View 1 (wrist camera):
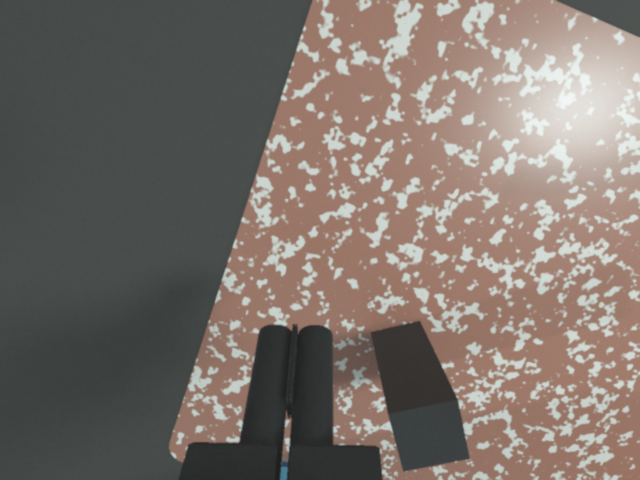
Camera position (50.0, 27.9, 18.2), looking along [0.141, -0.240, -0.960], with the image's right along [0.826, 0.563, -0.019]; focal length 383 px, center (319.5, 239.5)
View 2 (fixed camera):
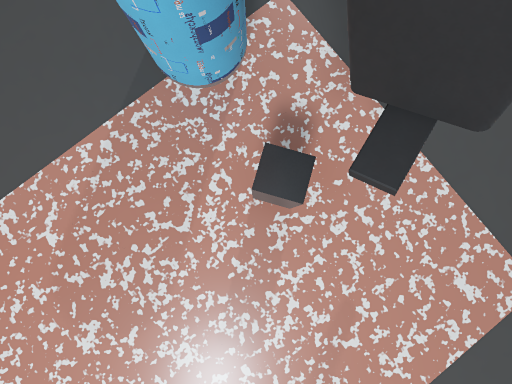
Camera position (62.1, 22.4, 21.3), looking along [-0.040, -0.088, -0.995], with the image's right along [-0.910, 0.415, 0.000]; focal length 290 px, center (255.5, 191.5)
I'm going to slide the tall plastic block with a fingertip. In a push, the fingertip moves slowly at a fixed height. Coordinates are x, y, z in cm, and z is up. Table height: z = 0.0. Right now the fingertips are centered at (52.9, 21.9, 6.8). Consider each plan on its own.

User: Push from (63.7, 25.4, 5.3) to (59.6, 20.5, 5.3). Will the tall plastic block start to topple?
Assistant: Yes

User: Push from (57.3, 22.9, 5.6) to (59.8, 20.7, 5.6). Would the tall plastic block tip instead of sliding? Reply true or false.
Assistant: true

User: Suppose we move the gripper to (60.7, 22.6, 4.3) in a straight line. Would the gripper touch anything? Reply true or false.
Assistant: true

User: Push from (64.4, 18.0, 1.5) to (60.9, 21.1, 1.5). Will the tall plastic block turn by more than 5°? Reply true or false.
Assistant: true
